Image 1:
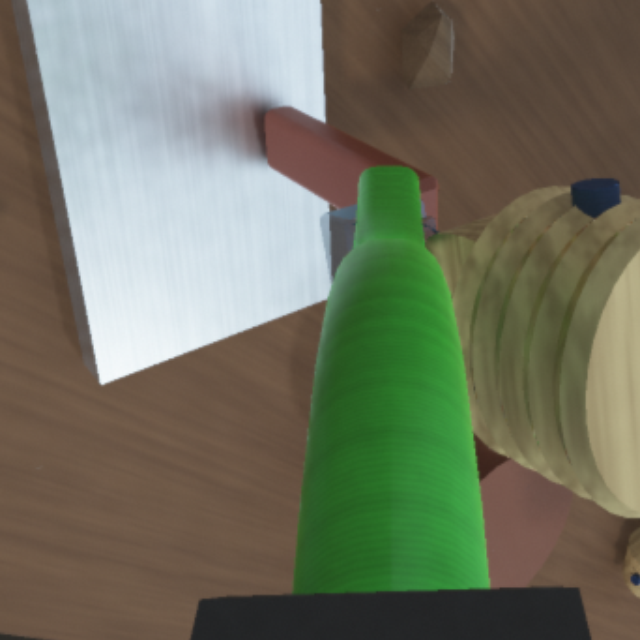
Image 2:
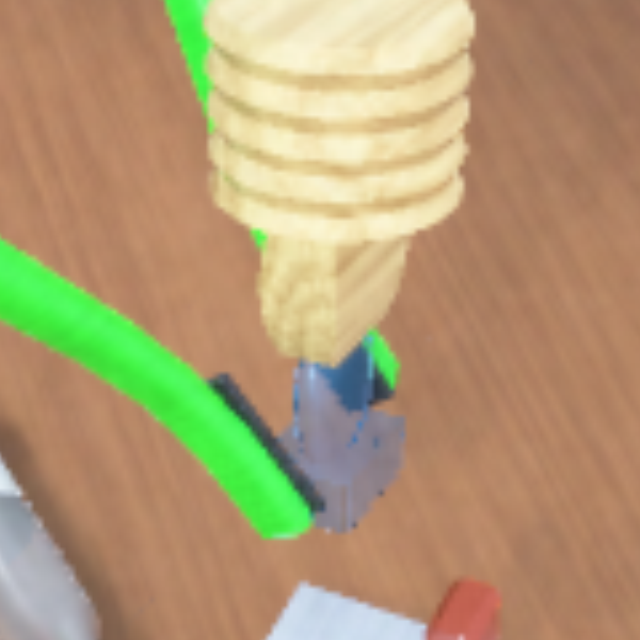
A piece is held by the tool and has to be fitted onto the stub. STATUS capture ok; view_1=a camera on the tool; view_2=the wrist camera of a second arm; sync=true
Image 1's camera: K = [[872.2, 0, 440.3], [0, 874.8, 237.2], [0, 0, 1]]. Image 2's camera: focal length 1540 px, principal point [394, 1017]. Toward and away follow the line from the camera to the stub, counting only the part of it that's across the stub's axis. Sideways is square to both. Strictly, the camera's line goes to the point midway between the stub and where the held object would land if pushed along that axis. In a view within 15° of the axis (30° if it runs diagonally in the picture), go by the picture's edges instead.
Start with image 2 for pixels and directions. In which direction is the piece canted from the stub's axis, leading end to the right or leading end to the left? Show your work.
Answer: Leading end at [331, 488]
50 mm back along its center line: [337, 162]
If it were straight, that would be at [314, 210]
The difference has a component of 21.3 px to the right
At about 7.32 px/mm, that's 21.3 / 7.32 = 2.9 mm
Its back end leans asin(2.9 / 50) = 3° that way, so its leading end points to the left
Answer: Left
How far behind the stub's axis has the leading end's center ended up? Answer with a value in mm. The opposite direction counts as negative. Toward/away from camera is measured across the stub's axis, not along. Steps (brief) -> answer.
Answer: Image 2: leading end at [331, 488], stub at [462, 608]
Image 1: leading end at [367, 265], stub at [427, 217]
Let g be the gap along the axis, d the offset away from image 2's camera, and s the offset to the right in image 2
s ≈ -21.6 mm
In image 2 it looks 18.1 mm out along the axis: 0.66 g + 0.75 d + 0.05 s = 18.1
In image 1 it looks -5.2 mm out along the axis: 0.72 g - 0.61 d + 0.33 s = -5.2
Solving: g = 13.9 mm, d = 13.3 mm
Answer: 13.3
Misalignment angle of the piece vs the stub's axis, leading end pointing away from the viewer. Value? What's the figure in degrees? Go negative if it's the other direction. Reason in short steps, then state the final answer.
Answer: If it were straight, the piece would be seen about 45° from end-on
It's seen about 59° from end-on
Its back end leans 59 - 45 = 14° away from the viewer, so its leading end points toward the viewer
Answer: -14
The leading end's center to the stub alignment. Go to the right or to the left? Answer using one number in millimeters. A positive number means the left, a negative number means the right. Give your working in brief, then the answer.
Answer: Leading end at [331, 488], stub at [462, 608]
Gap along the axis ≈ 14.0 mm
Pushed straight on, it lands at [335, 549]
Its miss has a component of 127.2 px to the left
Scale that way ≈ 5.89 px/mm
Offset = 127.2 / 5.89 = 21.6 mm
Answer: -21.6
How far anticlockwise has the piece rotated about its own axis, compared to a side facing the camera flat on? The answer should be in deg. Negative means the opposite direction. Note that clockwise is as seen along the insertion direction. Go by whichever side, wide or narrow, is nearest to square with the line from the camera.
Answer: -24
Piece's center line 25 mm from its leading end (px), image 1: [452, 293]
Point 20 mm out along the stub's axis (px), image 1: [492, 253]
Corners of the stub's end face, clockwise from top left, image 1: [418, 194], [437, 188], [436, 240], [417, 247]
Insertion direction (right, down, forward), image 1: [-0.64, -0.36, 0.68]
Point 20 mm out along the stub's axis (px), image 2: [466, 521]
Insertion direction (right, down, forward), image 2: [0.01, 0.44, 0.90]
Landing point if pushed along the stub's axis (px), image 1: [324, 237]
